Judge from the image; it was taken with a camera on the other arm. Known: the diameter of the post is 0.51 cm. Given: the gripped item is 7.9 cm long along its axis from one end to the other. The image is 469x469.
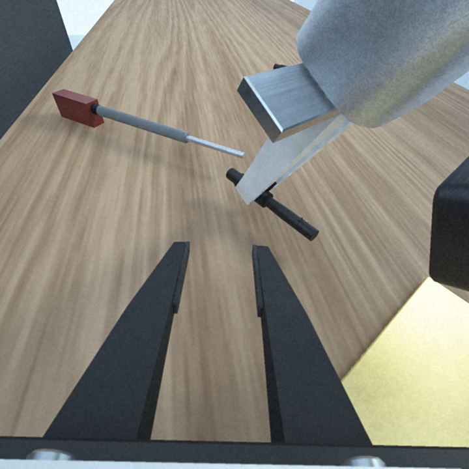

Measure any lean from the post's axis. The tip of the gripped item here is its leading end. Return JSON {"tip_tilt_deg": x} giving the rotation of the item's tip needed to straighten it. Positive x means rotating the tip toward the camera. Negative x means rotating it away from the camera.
{"tip_tilt_deg": 18}
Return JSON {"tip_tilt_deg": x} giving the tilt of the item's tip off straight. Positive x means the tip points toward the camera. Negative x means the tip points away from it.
{"tip_tilt_deg": -18}
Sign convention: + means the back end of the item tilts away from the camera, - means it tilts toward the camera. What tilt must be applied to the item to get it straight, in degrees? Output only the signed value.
+18
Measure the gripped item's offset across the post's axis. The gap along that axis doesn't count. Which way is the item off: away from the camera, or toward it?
toward
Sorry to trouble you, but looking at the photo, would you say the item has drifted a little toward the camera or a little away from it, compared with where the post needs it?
toward
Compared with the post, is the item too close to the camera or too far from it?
Too close
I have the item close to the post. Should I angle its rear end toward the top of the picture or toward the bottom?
Top
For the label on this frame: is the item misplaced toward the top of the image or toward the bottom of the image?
Bottom
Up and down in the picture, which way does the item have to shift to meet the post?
Up
